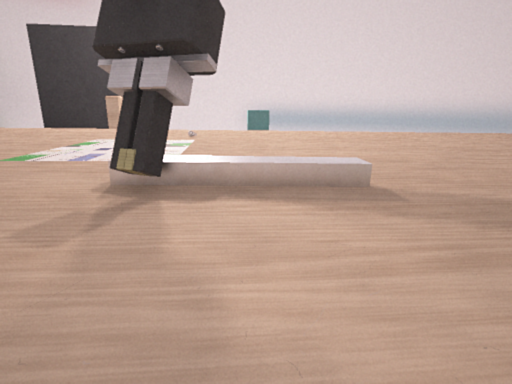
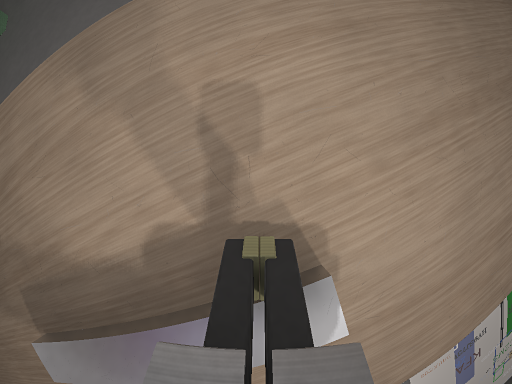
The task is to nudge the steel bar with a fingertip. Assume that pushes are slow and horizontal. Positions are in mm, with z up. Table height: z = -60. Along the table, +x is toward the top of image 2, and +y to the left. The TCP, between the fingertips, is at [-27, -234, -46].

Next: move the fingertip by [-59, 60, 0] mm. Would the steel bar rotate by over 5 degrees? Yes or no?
Yes

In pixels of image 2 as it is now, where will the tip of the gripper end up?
[155, 349]
